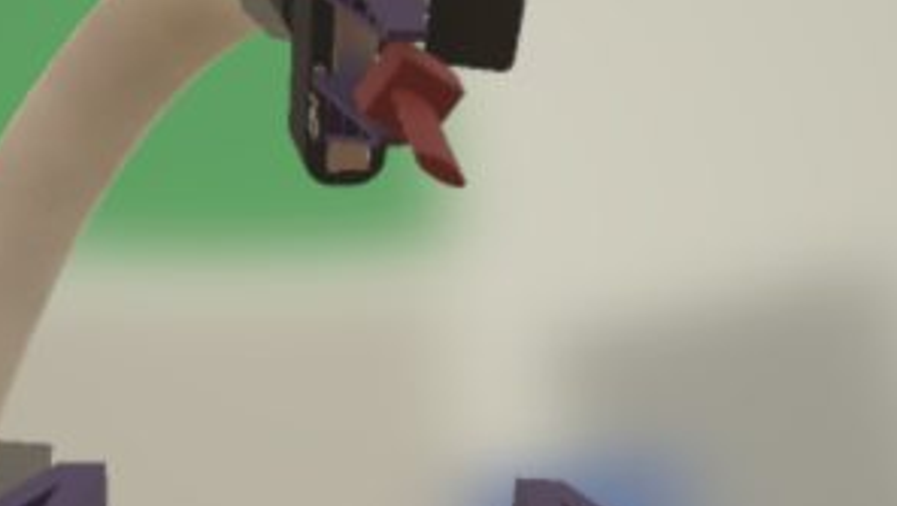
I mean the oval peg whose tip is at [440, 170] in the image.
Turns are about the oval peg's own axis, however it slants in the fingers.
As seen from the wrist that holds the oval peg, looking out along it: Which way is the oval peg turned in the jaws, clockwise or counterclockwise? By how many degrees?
Counterclockwise, 31.3°
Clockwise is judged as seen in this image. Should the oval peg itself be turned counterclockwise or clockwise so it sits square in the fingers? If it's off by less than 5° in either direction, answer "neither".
Counterclockwise
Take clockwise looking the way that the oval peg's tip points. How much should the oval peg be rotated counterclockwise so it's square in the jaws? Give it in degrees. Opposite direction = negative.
-31.3
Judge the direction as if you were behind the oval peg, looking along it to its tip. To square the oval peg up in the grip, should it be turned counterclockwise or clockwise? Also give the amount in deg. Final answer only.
Clockwise, 31.3°
